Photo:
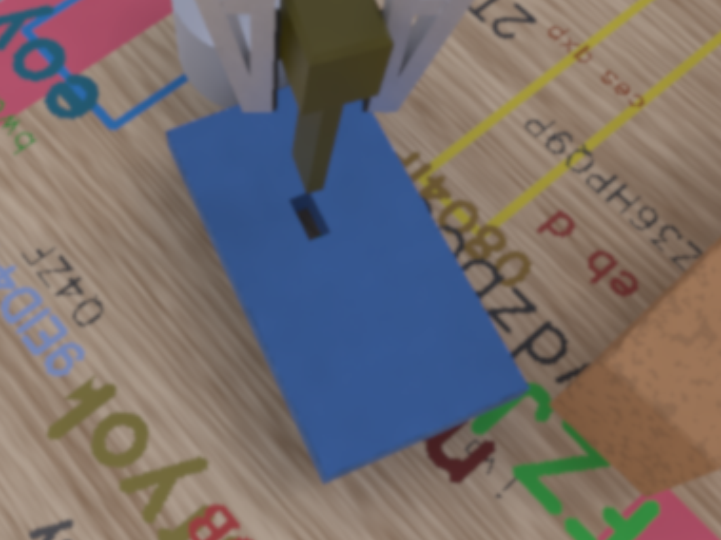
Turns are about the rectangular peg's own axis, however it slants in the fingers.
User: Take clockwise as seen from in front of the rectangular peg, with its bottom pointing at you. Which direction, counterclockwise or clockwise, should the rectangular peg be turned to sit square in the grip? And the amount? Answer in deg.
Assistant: Counterclockwise, 18°
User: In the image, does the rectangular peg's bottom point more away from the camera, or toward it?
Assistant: Away
